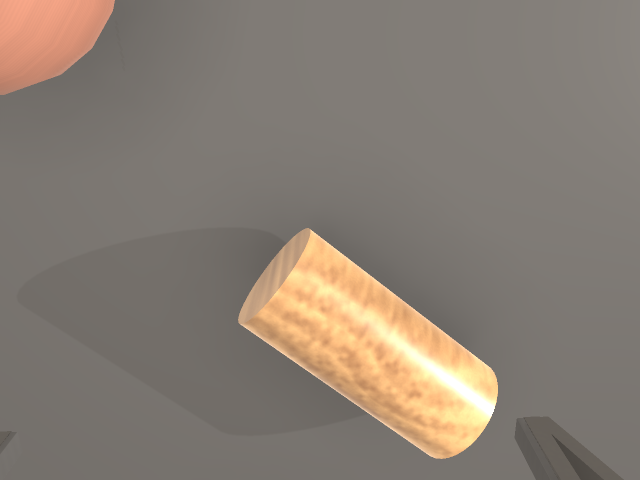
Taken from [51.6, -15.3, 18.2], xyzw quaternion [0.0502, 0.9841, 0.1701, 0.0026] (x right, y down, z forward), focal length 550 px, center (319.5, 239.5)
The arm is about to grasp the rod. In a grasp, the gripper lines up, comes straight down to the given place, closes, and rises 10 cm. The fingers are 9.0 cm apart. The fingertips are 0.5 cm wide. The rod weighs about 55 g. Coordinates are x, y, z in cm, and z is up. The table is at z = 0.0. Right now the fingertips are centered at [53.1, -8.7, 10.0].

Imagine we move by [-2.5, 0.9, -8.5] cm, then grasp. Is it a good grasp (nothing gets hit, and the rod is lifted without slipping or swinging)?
No.

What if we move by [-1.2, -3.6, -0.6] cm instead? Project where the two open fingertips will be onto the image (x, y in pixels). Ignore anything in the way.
[48, 238] and [578, 224]
